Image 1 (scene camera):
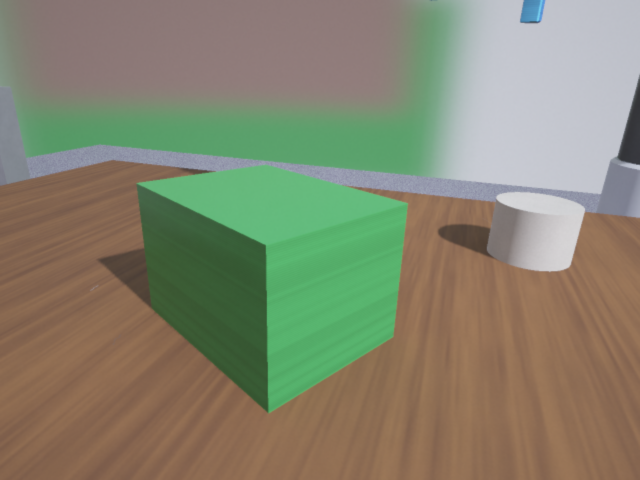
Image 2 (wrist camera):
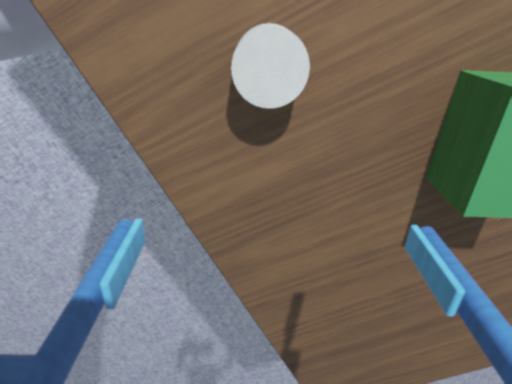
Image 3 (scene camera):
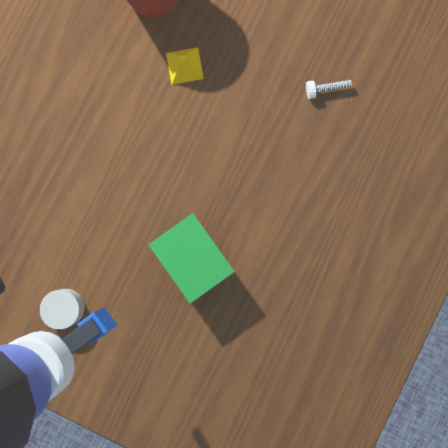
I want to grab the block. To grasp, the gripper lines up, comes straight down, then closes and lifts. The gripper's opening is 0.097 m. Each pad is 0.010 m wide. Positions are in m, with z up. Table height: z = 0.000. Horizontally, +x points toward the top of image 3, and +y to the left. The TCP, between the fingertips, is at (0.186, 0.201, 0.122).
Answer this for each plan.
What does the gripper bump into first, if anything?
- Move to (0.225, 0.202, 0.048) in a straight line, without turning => Nothing
